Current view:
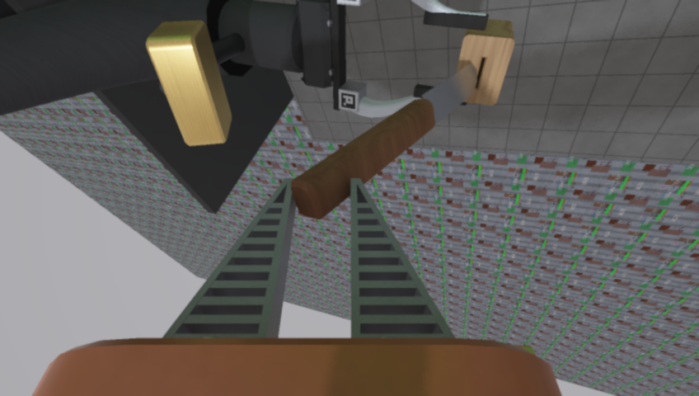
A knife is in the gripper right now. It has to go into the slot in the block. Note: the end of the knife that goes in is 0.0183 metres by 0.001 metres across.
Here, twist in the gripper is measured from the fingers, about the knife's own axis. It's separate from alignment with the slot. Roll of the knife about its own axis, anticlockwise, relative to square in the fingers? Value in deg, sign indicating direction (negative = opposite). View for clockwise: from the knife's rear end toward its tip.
18
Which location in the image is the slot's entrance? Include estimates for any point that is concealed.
(479, 73)
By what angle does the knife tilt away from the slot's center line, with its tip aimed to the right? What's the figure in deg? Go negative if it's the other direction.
19
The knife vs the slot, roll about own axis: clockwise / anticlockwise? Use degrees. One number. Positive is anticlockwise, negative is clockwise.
19
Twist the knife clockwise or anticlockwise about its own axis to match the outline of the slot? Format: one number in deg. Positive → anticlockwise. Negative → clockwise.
-19
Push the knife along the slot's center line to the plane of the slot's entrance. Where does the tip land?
(476, 74)
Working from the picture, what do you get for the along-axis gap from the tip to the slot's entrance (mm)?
1 mm
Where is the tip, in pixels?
(476, 75)
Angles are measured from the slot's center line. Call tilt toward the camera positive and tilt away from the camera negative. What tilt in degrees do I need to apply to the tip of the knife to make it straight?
+3°
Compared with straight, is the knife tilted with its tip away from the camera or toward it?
It's tilted with its tip away from the camera.
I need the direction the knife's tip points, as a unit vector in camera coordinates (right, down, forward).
[0.62, -0.51, 0.60]
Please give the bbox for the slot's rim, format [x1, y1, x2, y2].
[474, 57, 485, 89]
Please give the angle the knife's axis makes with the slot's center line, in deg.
20°
